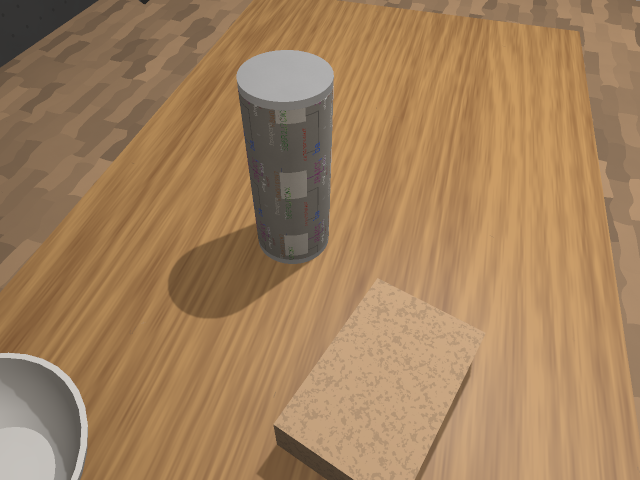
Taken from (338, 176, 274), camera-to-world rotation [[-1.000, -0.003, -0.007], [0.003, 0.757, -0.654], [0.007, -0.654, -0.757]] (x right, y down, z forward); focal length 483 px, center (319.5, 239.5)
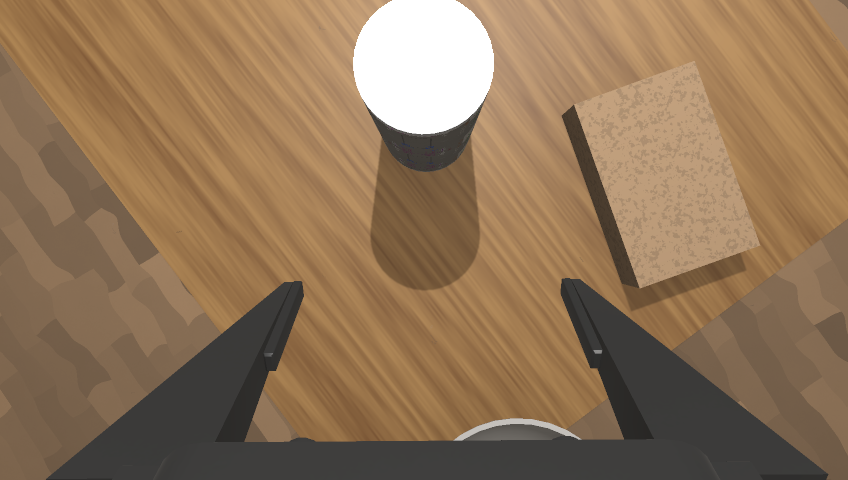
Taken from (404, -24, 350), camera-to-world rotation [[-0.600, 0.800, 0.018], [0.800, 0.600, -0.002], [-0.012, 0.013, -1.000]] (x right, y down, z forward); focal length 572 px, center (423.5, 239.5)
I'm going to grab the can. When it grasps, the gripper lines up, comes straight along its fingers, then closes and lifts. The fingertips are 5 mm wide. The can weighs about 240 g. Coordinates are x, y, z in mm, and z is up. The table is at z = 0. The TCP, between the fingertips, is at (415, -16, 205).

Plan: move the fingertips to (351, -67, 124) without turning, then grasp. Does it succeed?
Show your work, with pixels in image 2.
Open fingertips: (343, 61) and (507, 59)
Their height above the table: 124 mm
Way in: clear.
The fingers overlap it by 13 mm from their tips.
Width at the pads: 52 mm
Once gripped, the pads press on it head-on.
Weight: about 240 g
Center of mass: (425, 103)
The pads can hold that.
Answer: Yes.
